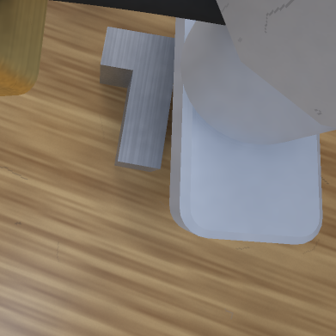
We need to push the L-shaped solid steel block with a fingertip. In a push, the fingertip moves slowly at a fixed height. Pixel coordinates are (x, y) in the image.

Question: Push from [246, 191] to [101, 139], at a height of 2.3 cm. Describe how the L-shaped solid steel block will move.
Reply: It slides, and turns clockwise by about 45° (seen from above).
